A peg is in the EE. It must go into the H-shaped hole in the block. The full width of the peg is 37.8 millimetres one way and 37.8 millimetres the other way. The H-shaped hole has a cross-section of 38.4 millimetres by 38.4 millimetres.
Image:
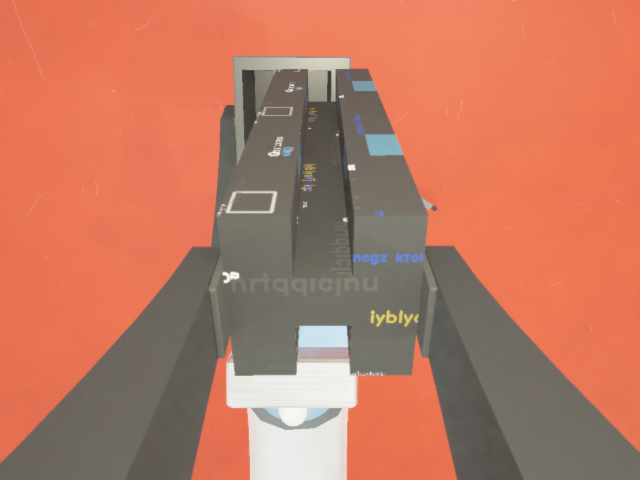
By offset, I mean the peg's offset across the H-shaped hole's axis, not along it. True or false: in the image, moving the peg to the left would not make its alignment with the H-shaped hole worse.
True

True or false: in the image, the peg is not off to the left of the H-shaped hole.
True

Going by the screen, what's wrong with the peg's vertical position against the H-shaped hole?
It's high

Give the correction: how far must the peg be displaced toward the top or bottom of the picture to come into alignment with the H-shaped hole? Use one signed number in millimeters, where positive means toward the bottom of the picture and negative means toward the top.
+1 mm

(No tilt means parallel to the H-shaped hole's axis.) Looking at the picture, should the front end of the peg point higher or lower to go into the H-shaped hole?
lower

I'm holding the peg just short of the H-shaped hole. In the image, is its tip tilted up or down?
Up

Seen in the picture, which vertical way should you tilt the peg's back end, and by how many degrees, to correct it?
Up, 11°
